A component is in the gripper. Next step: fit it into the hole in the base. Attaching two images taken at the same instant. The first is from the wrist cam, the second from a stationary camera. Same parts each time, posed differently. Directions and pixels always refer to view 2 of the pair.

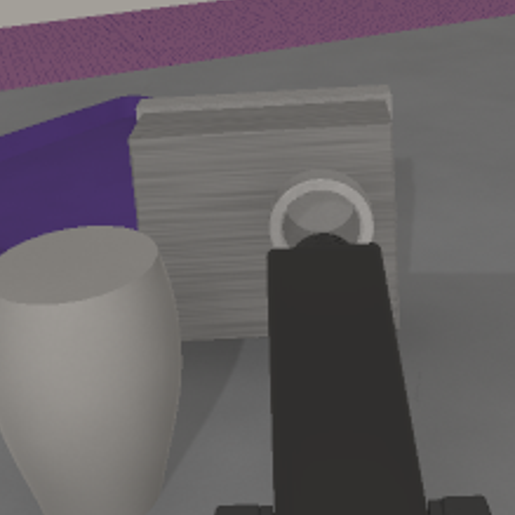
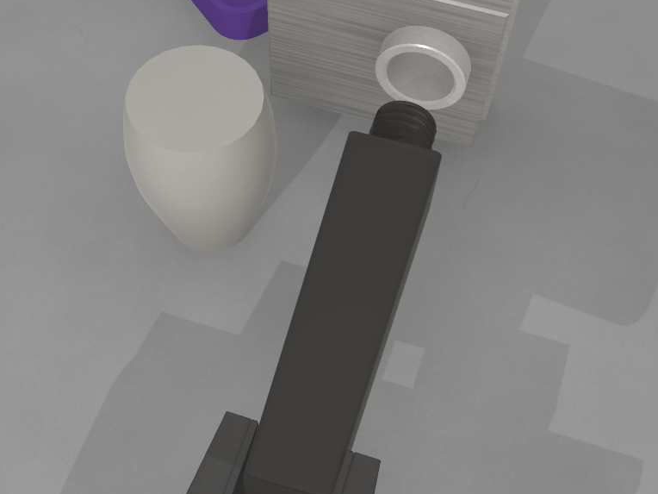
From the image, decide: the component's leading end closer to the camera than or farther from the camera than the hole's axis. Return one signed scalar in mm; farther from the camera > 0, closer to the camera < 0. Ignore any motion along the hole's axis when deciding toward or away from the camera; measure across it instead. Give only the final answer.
3
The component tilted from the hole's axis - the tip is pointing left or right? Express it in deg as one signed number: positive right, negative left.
-1
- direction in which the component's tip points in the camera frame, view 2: [0.26, -0.77, 0.58]

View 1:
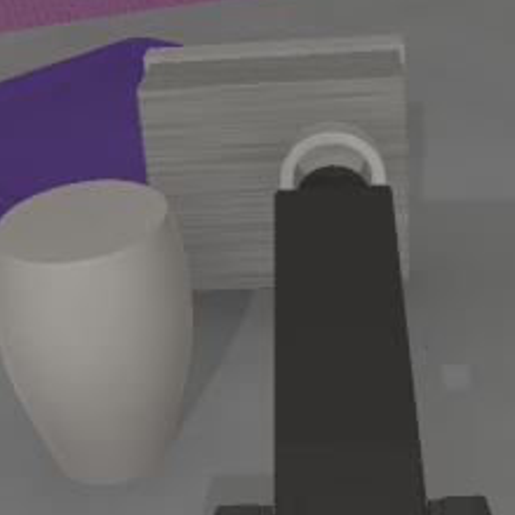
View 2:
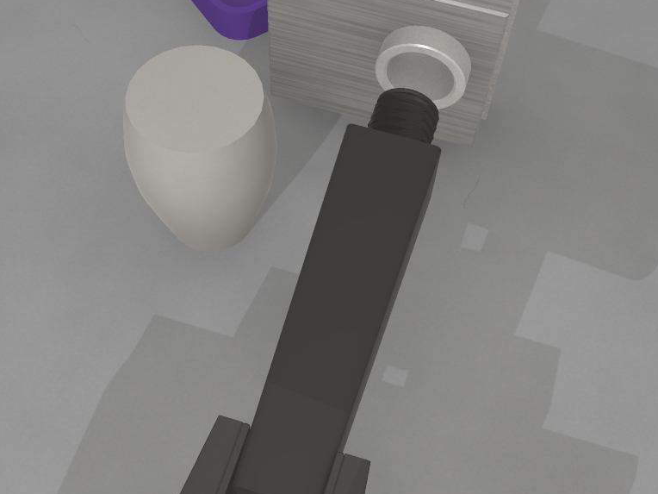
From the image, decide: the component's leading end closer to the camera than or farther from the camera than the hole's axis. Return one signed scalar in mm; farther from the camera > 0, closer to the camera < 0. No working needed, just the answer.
-2
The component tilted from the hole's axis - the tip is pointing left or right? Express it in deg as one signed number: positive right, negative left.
0
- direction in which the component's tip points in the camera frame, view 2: [0.29, -0.82, 0.50]

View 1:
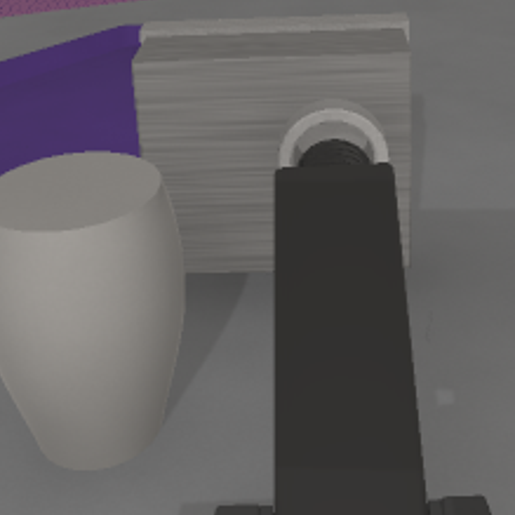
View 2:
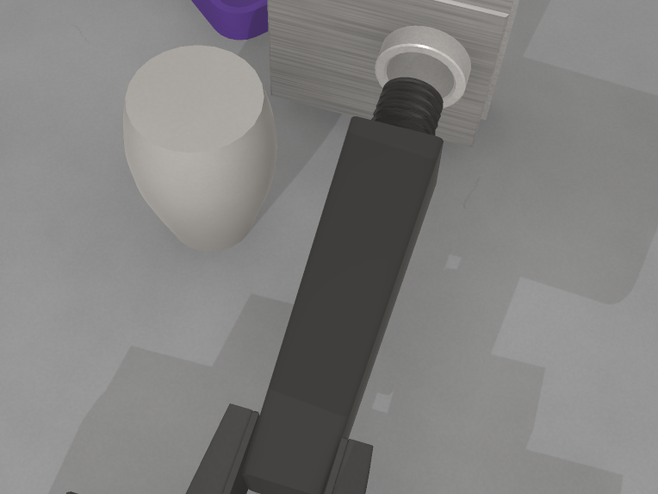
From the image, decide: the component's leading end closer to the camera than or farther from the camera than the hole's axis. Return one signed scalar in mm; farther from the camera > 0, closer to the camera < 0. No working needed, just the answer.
-1
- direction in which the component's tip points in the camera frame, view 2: [0.29, -0.85, 0.43]

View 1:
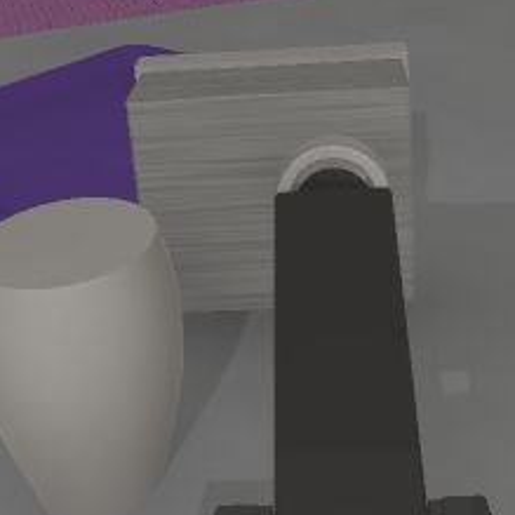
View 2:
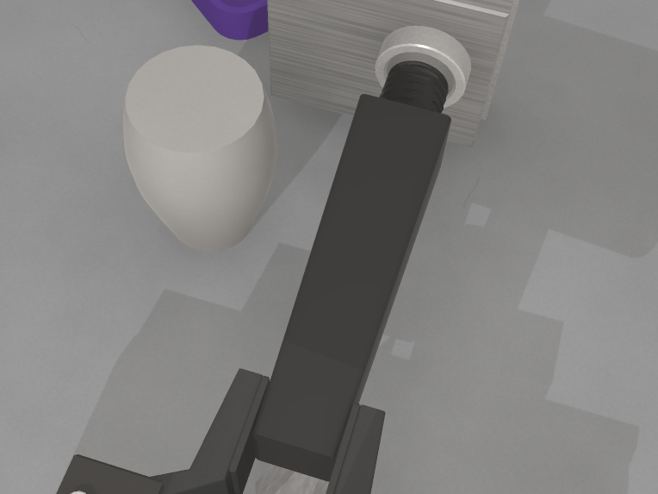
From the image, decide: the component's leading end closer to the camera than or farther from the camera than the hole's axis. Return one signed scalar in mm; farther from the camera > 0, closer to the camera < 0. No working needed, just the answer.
0
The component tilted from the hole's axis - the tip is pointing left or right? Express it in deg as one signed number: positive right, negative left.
0
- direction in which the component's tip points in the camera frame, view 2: [0.29, -0.82, 0.50]

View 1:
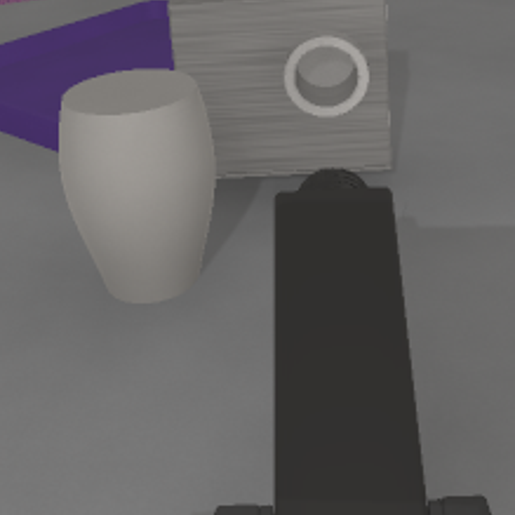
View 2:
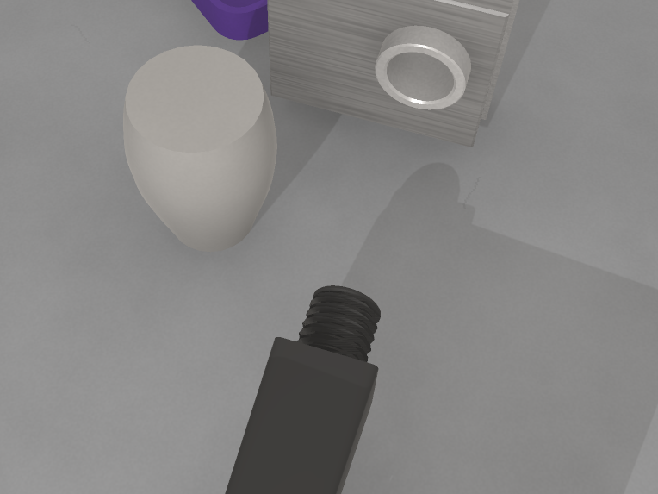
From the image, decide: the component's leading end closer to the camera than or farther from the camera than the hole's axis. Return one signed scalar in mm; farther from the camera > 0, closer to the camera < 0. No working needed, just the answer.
5
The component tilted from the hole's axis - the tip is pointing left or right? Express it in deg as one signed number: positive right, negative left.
0
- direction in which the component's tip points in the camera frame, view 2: [0.29, -0.82, 0.50]

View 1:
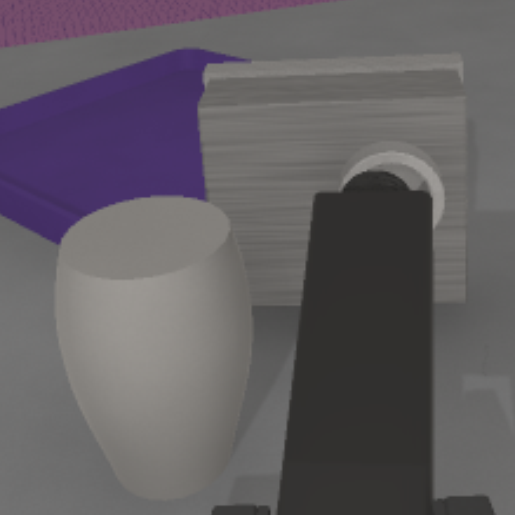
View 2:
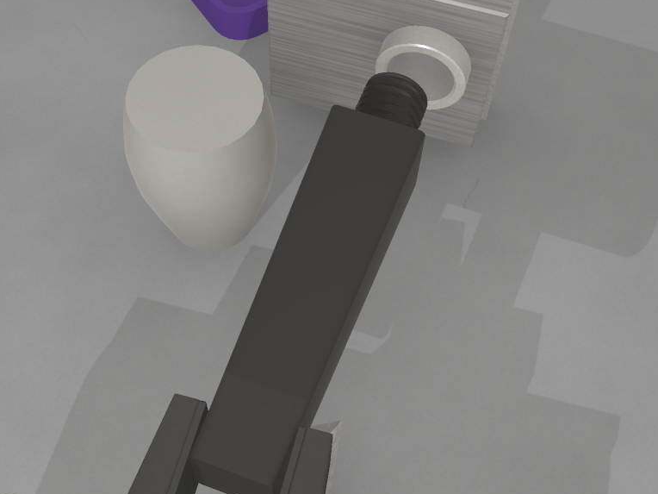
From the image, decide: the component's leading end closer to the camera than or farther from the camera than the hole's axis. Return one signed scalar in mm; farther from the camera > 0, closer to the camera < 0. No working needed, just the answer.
-5
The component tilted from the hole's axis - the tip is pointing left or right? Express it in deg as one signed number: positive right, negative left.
3
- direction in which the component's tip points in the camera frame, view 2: [0.34, -0.80, 0.50]
